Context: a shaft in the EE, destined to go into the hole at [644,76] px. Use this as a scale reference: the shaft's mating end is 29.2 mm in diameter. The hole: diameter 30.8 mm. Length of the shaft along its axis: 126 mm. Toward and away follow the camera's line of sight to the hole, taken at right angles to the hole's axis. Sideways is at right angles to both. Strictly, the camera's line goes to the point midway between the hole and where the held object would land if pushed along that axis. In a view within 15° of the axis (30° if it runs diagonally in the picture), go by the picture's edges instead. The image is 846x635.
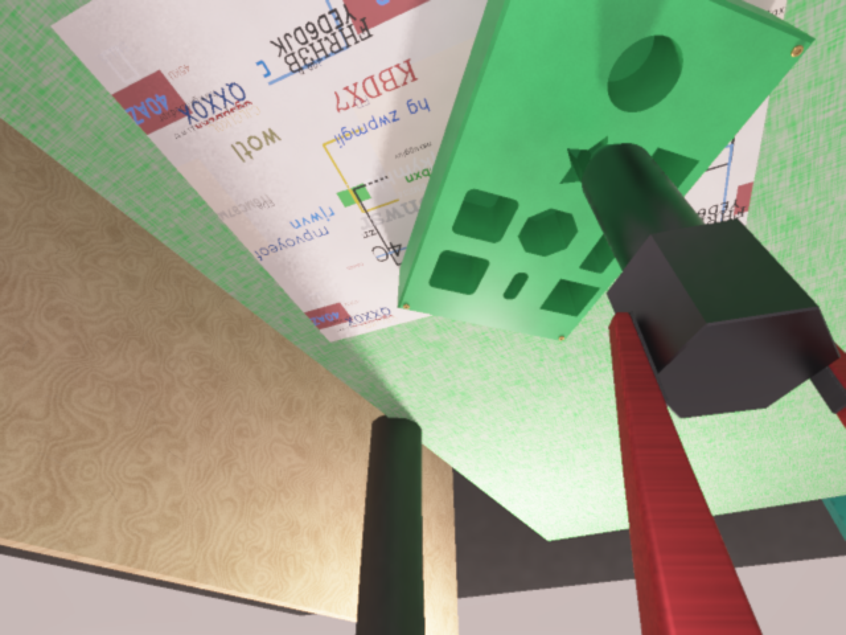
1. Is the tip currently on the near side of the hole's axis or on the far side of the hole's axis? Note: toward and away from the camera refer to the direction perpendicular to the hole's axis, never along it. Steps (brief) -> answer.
Tip at (605, 158), hole at (644, 76)
Gap along the axis ≈ 15.1 mm
Pushed straight in, it lands at (596, 143)
Its miss has a component of 24.1 px to the far side
Scale that way ≈ 1.9 px/mm
Offset = 24.1 / 1.9 = 12.7 mm
Answer: Far side
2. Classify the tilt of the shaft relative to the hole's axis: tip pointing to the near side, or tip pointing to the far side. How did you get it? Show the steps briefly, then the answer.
If it were straight, the shaft would be seen about 34° from end-on
It's seen about 31° from end-on
Its rear end leans 34 - 31 = 3° to the near side, so its tip points to the far side
Answer: Far side
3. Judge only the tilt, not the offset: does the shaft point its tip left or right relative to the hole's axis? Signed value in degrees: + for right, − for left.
-3
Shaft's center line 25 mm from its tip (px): (621, 185)
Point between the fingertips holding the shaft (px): (704, 317)
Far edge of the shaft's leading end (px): (612, 168)
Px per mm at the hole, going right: 2.9
